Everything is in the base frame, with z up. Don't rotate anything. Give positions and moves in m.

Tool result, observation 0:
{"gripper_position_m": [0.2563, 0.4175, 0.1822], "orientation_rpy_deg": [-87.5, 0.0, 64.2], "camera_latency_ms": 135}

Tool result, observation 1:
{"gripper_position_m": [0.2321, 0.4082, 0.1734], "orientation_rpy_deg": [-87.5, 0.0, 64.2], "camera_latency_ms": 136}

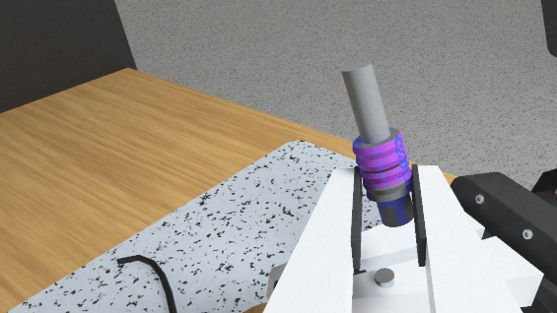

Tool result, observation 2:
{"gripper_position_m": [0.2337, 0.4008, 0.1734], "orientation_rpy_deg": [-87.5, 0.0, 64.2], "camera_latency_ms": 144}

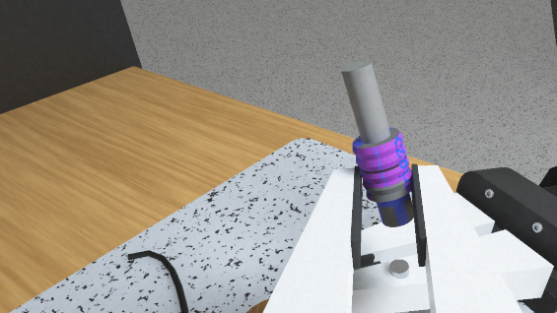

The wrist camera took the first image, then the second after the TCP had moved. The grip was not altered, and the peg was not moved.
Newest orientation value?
[-87.5, 0.0, 64.2]
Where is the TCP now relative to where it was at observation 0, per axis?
[-0.0226, -0.0167, -0.0088]
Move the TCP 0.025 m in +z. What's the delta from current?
[0.0000, 0.0000, 0.0250]
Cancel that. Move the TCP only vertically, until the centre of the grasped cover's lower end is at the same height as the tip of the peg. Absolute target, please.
[0.2337, 0.4008, 0.1467]
